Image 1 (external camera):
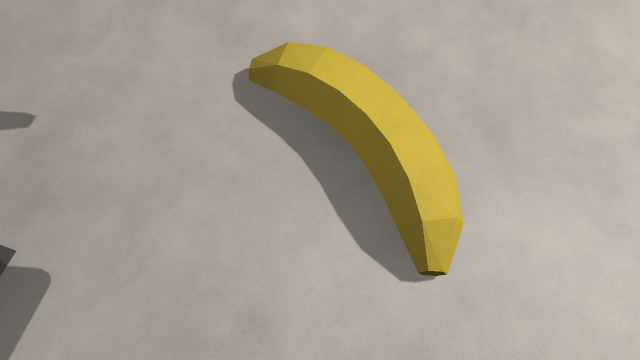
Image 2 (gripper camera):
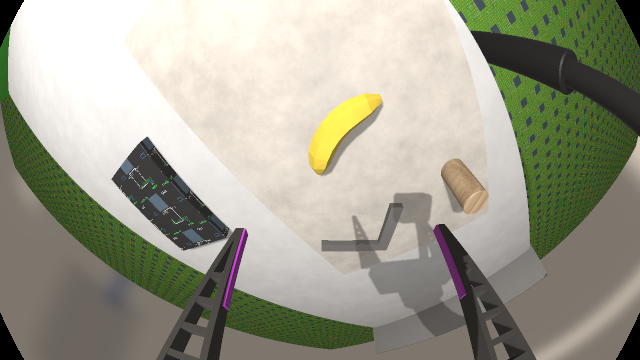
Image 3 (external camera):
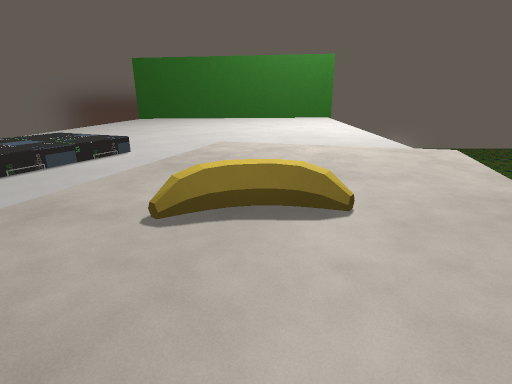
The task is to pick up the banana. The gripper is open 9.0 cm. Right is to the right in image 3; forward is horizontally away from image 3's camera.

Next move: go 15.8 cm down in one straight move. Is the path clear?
Yes
